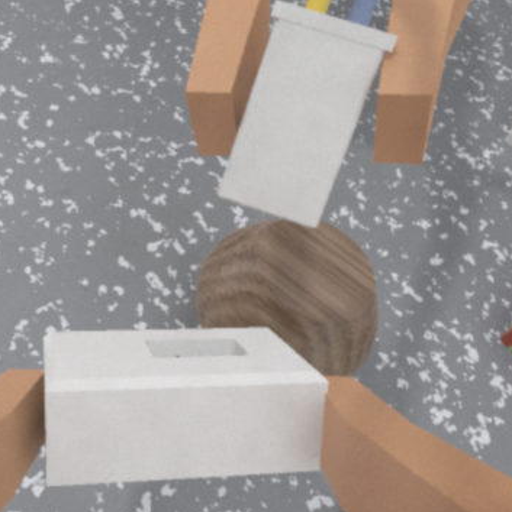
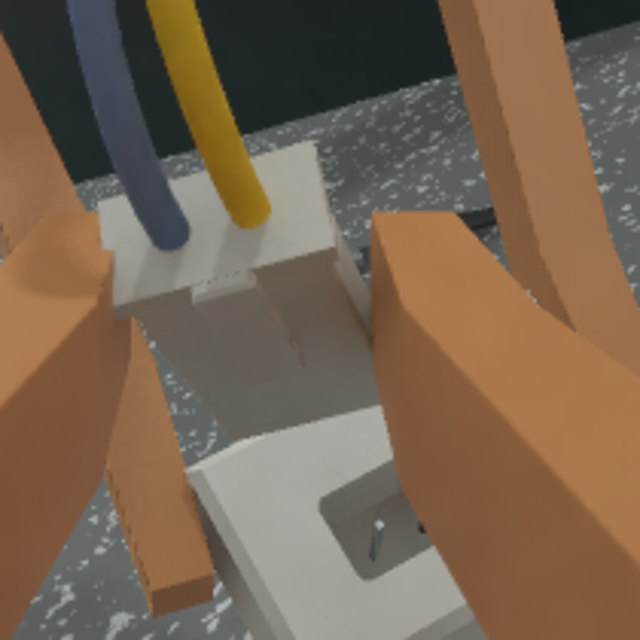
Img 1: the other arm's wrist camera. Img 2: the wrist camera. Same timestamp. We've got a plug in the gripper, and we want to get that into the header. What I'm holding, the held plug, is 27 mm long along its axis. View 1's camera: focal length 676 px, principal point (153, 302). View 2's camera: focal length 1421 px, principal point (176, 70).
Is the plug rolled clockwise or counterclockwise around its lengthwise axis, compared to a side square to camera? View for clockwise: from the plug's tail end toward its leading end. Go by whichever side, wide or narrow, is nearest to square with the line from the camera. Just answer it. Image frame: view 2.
clockwise

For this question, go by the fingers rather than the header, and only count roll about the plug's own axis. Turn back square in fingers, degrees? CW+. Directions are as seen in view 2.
+9°

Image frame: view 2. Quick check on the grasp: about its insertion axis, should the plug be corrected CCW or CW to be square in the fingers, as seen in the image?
CW

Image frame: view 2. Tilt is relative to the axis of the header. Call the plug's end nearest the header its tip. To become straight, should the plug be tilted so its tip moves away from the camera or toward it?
It should be tilted so its tip moves toward the camera.

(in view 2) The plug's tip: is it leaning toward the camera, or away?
away

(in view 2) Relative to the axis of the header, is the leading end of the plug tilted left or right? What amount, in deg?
15° right

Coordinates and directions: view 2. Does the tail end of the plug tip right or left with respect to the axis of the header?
left

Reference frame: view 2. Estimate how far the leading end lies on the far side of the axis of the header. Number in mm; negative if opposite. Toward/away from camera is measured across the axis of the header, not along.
0.1

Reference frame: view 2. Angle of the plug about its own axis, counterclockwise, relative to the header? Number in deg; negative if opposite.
-21
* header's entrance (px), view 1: (195, 347)
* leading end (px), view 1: (266, 209)
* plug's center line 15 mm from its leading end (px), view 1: (302, 109)
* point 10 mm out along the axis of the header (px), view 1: (198, 288)
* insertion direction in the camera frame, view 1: [-0.03, 0.97, 0.25]
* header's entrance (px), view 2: (407, 504)
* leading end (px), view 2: (305, 377)
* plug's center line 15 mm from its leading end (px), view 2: (257, 298)
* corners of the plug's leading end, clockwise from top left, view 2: (215, 354), (379, 311), (400, 401), (228, 444)
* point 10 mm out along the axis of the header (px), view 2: (415, 463)
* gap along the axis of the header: 23.7 mm
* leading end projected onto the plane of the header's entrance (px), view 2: (298, 484)
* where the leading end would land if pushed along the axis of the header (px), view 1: (256, 359)
